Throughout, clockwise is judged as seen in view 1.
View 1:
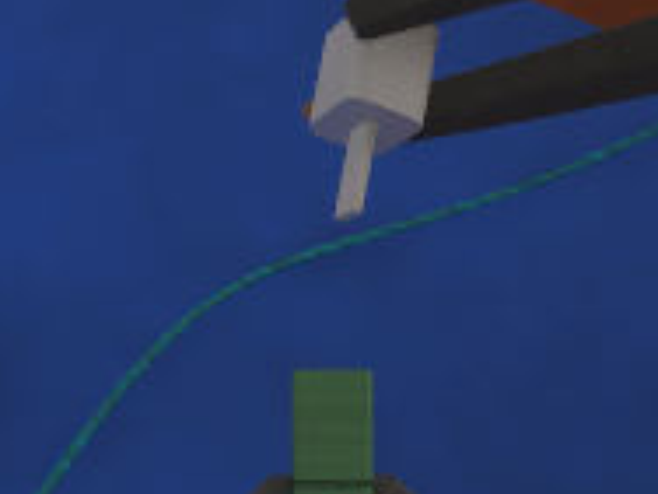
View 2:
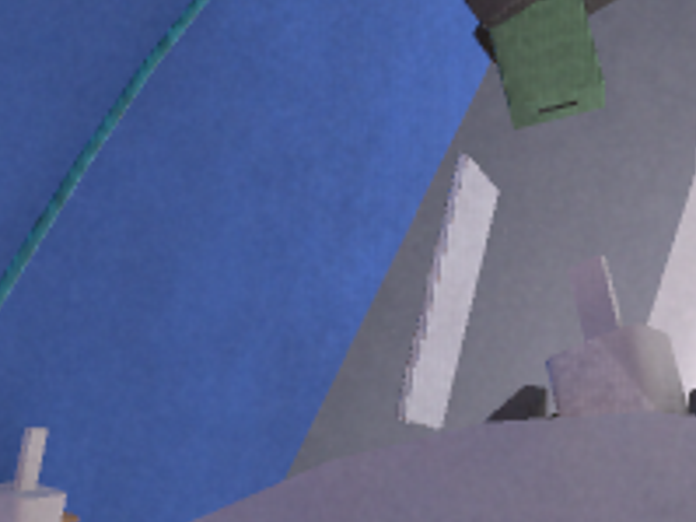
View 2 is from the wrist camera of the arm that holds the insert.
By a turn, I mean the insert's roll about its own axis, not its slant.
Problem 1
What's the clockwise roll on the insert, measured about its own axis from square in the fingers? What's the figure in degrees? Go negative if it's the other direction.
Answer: 28
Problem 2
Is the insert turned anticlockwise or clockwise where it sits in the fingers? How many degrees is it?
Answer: 28 deg clockwise
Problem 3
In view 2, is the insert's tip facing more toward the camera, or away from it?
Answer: away
